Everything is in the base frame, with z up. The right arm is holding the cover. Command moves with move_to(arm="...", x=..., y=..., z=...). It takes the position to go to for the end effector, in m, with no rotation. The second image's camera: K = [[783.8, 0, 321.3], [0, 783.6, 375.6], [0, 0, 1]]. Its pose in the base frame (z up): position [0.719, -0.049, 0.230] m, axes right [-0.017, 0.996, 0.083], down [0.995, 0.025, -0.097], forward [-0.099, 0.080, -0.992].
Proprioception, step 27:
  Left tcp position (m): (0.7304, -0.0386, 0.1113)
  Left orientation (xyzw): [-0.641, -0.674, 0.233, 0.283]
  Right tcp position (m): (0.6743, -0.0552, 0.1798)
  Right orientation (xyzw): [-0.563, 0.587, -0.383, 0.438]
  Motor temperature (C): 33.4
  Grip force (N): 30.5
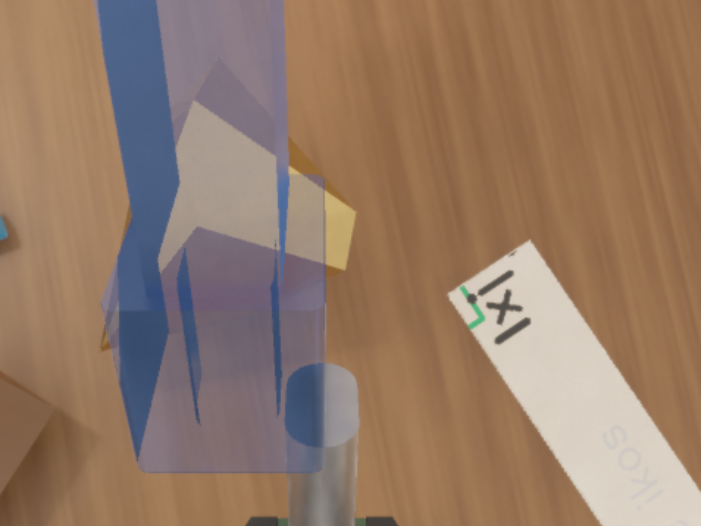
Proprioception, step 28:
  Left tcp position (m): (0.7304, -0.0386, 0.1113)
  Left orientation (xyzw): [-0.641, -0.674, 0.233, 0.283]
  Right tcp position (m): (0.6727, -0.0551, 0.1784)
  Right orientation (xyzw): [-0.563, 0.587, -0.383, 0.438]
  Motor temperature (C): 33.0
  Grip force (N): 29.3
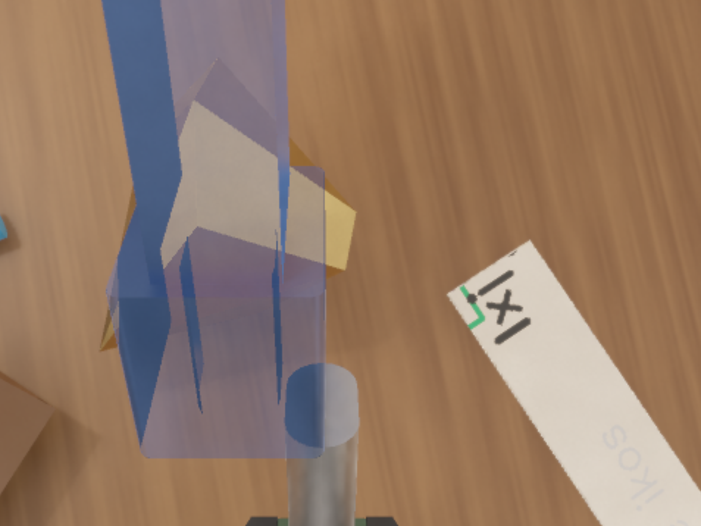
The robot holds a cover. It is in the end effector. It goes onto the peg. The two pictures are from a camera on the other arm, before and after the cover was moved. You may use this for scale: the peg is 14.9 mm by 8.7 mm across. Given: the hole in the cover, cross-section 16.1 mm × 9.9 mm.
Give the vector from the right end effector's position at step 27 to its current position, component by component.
(-0.0016, 0.0001, -0.0014)
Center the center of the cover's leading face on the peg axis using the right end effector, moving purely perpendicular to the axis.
move_to(arm="right", x=0.6751, y=-0.0454, z=0.1817)
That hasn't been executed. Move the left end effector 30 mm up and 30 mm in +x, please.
move_to(arm="left", x=0.7604, y=-0.0386, z=0.1413)
